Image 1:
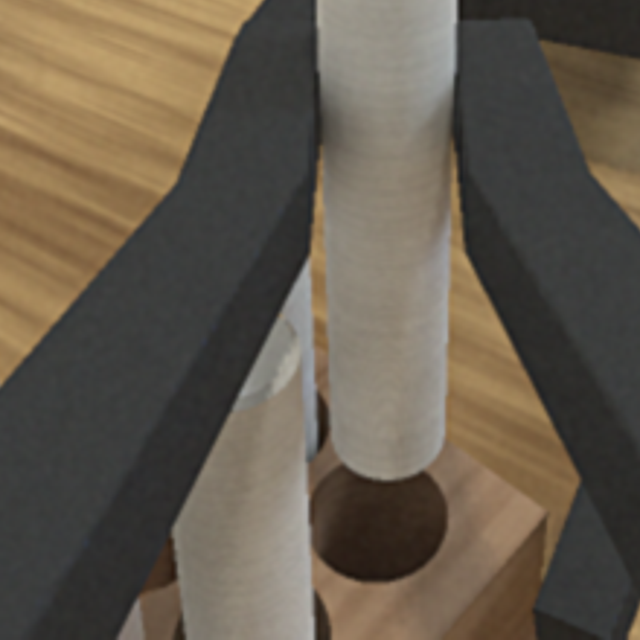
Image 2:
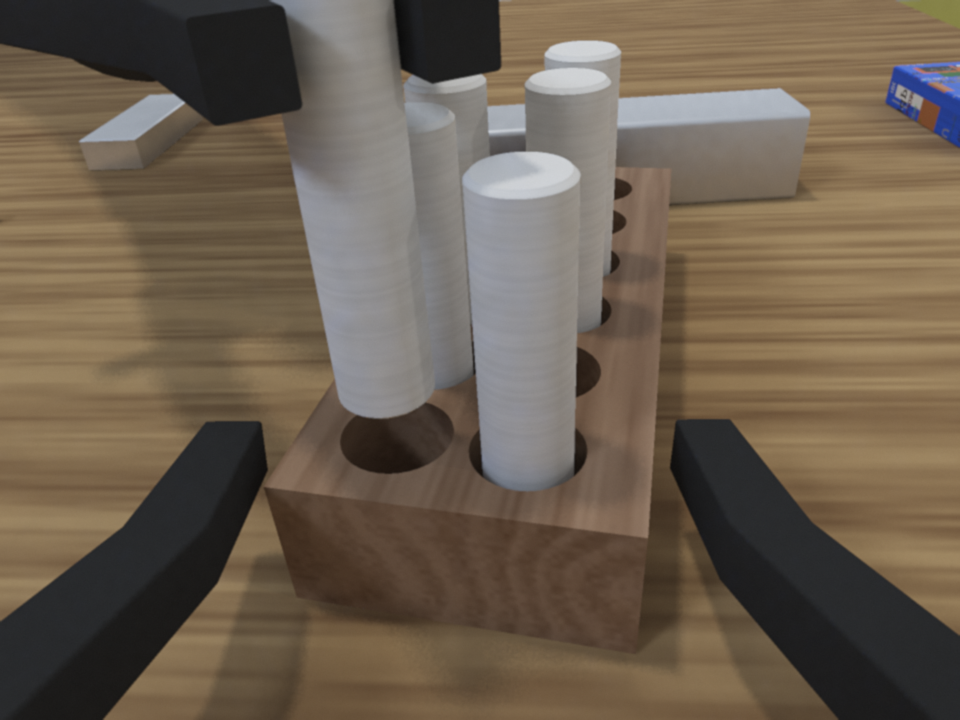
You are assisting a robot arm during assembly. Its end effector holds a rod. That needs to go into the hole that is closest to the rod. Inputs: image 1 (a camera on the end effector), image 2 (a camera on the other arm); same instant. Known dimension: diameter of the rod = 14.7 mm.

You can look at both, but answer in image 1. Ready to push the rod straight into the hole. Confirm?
No. Shift the rod 1 mm left and 3 mm towards the camera. Then guide it straight in.
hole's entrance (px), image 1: [377, 515]
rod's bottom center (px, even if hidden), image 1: [387, 434]
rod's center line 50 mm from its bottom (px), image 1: [387, 110]
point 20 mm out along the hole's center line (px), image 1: [376, 404]
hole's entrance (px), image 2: [397, 434]
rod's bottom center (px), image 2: [387, 391]
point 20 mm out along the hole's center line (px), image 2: [381, 332]
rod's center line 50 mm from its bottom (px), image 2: [333, 45]
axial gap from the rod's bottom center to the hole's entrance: 11 mm
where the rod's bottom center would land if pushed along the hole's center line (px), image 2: [396, 447]
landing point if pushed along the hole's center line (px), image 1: [388, 495]

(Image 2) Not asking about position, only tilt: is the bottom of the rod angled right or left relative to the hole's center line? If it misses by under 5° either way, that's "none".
none
